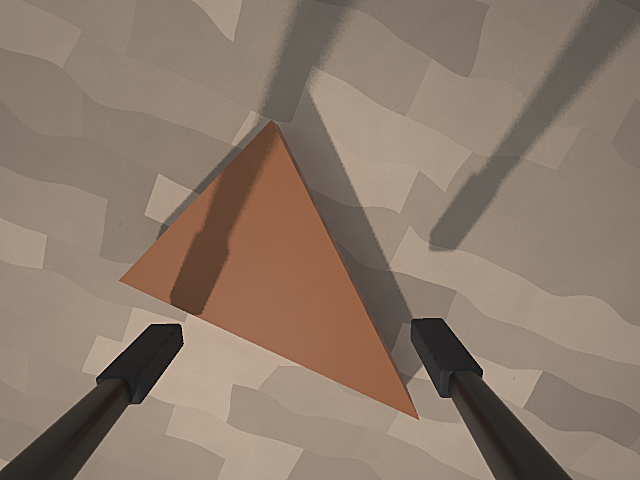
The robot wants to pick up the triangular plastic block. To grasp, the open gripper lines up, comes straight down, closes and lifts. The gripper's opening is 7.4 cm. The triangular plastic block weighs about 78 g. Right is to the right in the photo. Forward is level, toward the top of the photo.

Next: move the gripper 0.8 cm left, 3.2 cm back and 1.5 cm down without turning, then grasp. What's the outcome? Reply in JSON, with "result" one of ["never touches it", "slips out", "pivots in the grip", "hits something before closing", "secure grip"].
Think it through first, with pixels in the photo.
Open fingertips: (184, 388) and (374, 384)
Their height above the table: 1.4 cm
Way in: a finger hits the triangular plastic block at (383, 403).
Answer: {"result": "hits something before closing"}
